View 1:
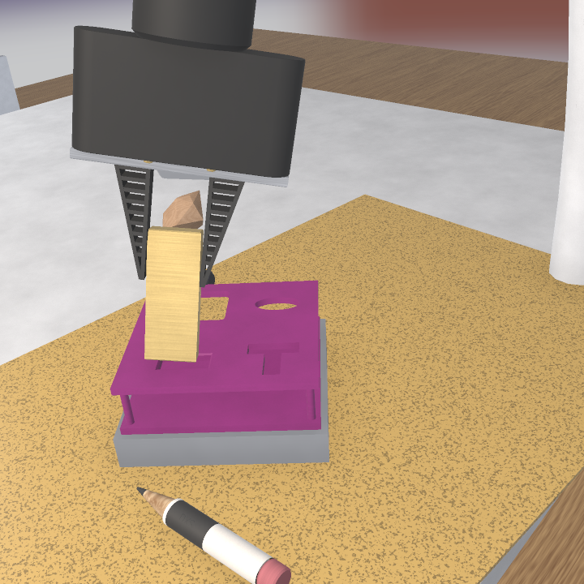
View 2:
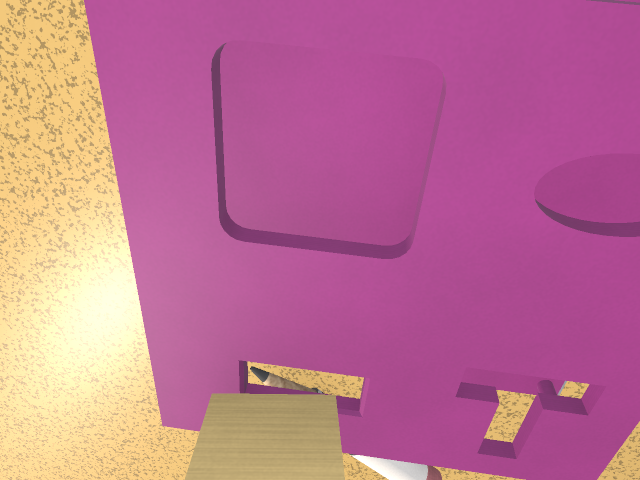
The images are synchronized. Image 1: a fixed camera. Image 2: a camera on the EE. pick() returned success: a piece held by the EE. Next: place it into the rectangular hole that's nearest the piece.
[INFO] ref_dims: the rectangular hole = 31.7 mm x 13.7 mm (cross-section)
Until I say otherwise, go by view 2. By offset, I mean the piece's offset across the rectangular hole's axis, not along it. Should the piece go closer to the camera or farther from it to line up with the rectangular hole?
Closer

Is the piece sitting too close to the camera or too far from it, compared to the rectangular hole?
Too far

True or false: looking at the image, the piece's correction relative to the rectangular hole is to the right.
True

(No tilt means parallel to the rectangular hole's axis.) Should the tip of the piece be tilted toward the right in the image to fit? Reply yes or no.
yes

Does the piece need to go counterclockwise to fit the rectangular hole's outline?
No

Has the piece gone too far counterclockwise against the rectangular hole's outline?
Yes

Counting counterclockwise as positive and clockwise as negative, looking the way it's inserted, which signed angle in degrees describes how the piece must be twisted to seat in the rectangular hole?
-3°

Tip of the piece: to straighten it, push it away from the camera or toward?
Toward
